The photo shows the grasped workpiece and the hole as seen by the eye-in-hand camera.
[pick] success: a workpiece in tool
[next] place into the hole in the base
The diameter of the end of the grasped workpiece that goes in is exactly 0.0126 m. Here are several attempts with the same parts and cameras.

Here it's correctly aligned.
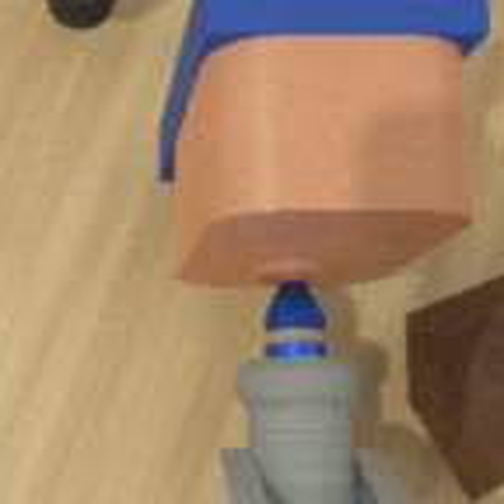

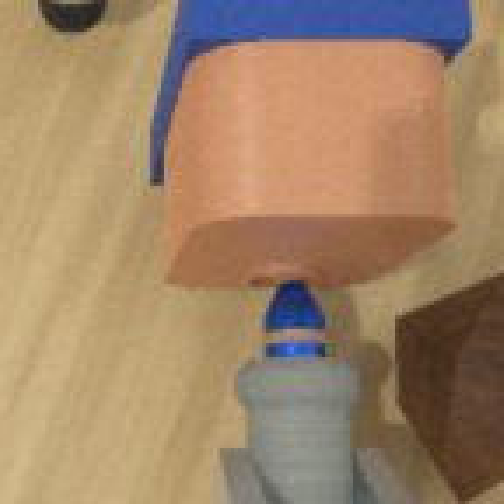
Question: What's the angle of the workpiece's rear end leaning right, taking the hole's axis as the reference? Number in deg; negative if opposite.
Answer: 0.0
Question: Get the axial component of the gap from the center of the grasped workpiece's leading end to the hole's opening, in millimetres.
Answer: 0.4

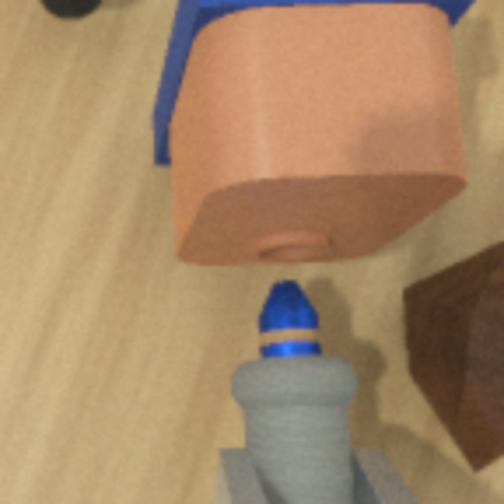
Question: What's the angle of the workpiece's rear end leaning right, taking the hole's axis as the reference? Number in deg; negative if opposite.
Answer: 0.0
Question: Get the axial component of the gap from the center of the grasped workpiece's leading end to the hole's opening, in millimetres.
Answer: 6.7

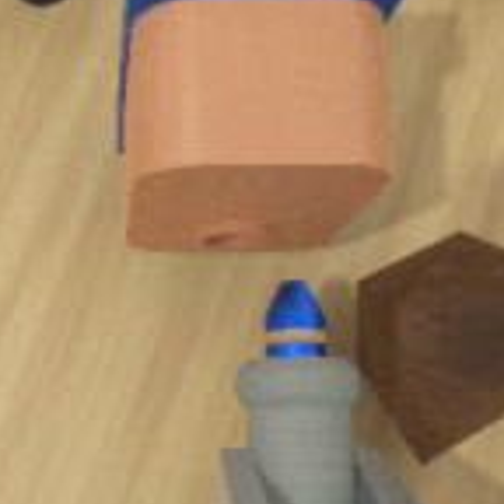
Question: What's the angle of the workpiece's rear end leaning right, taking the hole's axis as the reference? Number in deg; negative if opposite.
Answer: 0.0
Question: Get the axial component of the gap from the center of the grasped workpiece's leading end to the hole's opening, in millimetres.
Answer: 9.8

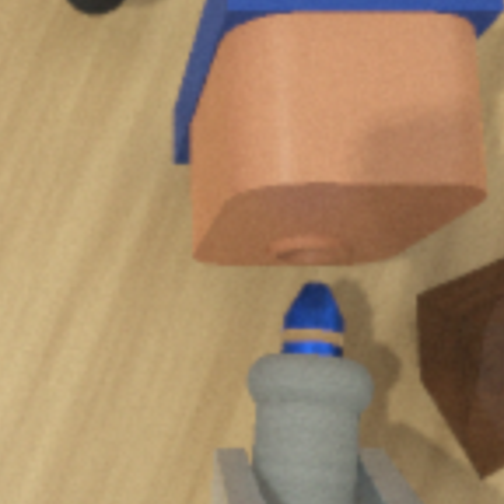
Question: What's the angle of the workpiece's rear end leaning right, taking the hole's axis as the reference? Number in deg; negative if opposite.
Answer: -6.2
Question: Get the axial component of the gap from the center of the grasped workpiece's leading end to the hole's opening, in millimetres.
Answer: 6.5

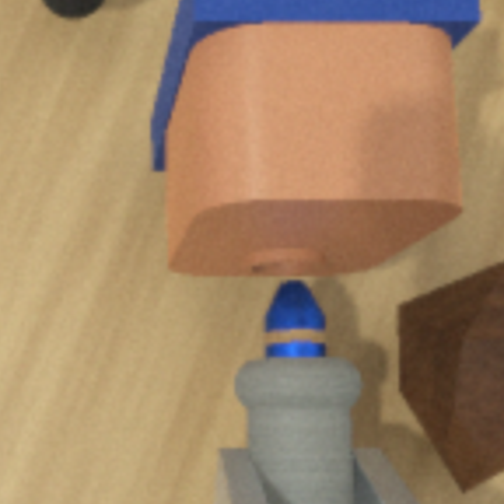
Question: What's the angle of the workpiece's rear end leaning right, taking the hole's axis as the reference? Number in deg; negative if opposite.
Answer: 0.0
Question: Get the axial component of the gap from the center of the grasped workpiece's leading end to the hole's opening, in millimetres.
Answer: 2.9

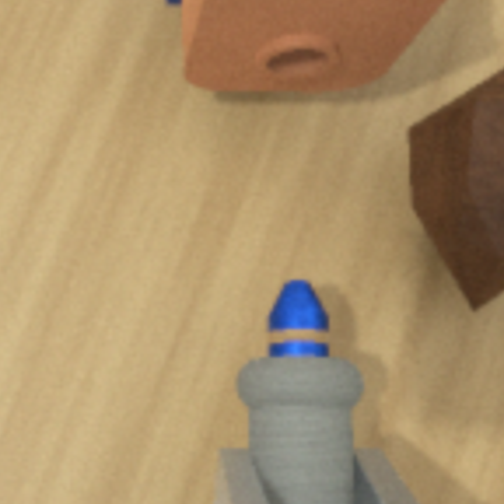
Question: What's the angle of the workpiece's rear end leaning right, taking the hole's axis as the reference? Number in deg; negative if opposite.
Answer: -1.2
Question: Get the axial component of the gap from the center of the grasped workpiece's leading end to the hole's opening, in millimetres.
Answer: 47.3

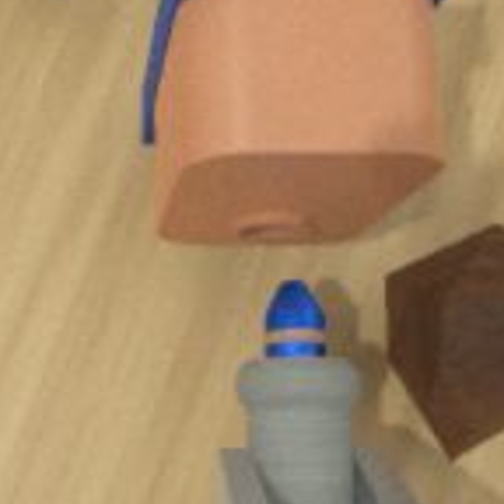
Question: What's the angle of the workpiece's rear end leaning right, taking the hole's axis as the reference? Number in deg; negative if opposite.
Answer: 0.0
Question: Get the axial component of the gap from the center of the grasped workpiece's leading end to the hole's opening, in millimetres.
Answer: 10.8
